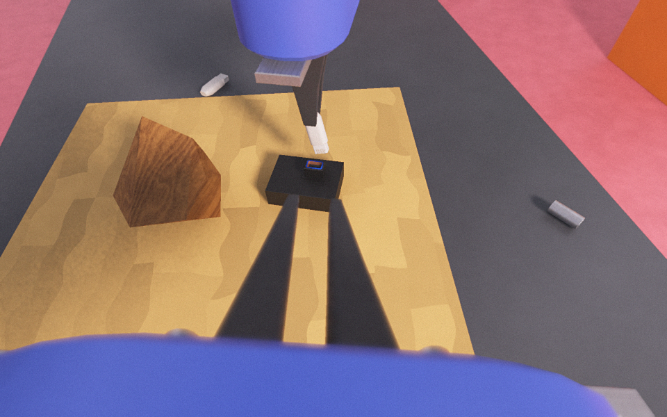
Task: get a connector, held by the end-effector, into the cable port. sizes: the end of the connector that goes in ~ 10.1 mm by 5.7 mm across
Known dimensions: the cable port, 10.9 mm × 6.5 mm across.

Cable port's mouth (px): (314,164)
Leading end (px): (322,151)
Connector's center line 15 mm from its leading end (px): (317,134)
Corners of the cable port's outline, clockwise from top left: (308,160), (322,162), (320,168), (306,166)
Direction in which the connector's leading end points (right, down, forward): [0.23, 0.74, 0.63]
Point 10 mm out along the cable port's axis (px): (313,155)
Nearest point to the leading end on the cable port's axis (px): (314,158)
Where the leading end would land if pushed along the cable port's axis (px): (322,157)
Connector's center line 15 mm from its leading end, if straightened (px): (321,136)
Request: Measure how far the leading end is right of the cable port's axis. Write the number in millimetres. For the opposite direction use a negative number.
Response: +6
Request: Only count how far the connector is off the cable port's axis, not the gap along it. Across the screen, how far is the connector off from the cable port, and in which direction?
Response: 6 mm to the right
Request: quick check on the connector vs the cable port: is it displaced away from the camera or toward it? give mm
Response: away from the camera, 7 mm
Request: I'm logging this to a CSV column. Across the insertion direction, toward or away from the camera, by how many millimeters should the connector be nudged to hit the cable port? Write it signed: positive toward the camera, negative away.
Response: 7
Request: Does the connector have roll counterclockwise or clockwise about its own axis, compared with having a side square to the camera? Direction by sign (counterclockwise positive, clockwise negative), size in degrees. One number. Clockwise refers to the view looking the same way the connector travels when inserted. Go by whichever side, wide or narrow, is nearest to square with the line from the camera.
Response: -22.3
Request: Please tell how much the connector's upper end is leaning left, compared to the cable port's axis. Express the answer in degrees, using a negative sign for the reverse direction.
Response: +11.3
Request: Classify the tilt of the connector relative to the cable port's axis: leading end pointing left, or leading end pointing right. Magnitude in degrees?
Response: 11.3° right
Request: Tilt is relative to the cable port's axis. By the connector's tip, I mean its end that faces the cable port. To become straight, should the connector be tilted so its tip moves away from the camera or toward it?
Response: It should be tilted so its tip moves away from the camera.
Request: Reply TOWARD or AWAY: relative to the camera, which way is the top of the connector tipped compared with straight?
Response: AWAY
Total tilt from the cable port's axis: 16.5°
